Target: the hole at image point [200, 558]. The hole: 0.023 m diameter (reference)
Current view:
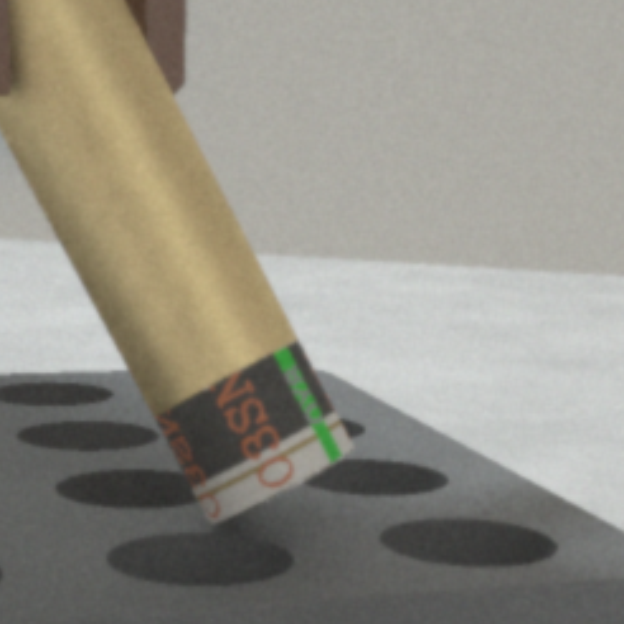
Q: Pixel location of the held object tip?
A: (283, 488)
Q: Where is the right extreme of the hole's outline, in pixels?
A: (294, 560)
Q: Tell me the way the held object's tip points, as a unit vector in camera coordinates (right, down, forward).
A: [0.47, 0.86, 0.19]
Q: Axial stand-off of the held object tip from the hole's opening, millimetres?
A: 5.3 mm
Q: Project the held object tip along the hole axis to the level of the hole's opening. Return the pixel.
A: (282, 527)
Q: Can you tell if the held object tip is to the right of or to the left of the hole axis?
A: Right
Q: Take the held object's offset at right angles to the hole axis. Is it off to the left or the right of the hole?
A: right
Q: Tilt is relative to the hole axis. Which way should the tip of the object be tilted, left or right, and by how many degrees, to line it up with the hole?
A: Left, 29 degrees
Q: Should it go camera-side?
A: Yes.
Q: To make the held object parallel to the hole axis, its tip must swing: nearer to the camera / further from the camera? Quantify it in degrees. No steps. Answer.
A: Further, 11°
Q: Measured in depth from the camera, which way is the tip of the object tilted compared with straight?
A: Toward the camera
